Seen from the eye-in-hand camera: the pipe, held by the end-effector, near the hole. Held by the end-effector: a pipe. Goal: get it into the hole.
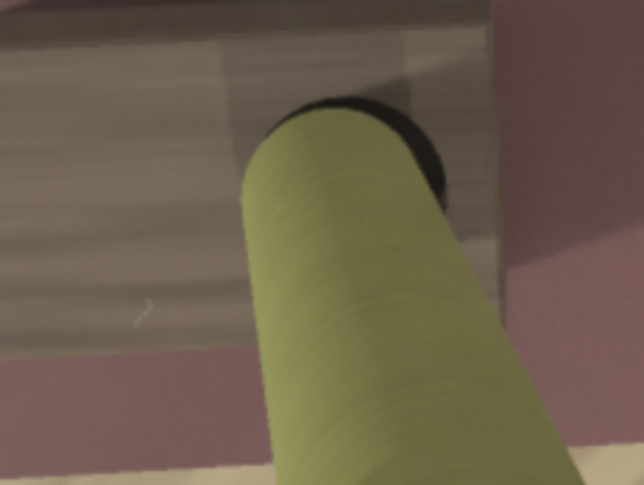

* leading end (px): (332, 197)
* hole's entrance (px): (346, 195)
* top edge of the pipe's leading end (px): (331, 108)
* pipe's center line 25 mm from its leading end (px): (349, 252)
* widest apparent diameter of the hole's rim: 201 px
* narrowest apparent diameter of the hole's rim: 196 px
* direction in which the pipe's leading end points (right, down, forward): [-0.16, -0.08, 0.98]
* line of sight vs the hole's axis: 13 degrees

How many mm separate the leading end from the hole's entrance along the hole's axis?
Can't tell exactly from nearly end-on: probably 0 to 9 mm. A side view would help.
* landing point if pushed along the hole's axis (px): (334, 191)

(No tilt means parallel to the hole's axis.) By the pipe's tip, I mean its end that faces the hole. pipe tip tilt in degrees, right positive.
-7

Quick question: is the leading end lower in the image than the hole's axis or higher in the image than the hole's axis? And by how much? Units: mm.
higher, 0.4 mm

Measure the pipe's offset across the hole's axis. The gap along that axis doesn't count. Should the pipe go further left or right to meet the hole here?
right

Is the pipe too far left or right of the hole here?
left
